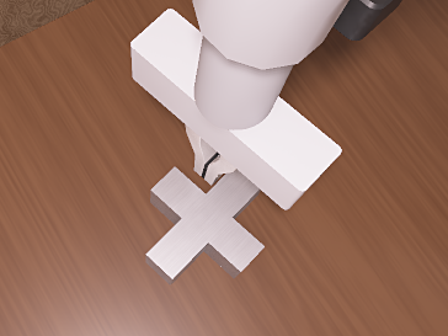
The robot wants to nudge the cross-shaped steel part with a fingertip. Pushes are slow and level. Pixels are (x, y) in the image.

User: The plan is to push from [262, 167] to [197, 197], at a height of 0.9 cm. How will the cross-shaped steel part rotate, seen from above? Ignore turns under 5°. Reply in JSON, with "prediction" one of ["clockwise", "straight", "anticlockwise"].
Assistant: {"prediction": "anticlockwise"}

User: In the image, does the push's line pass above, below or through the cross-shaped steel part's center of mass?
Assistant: Above it

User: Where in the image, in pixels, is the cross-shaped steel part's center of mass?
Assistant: [204, 223]

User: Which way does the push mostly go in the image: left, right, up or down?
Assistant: left
